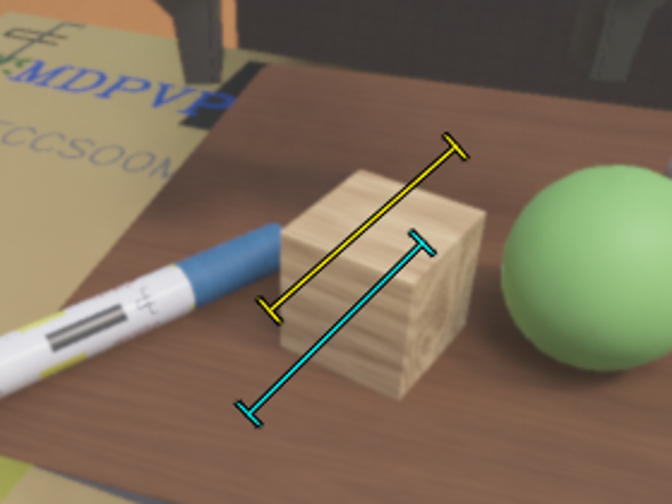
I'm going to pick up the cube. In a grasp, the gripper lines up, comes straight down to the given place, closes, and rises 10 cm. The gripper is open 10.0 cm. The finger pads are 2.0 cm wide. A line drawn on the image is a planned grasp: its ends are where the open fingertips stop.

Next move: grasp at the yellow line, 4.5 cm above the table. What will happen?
The fingers miss it, and close on air.
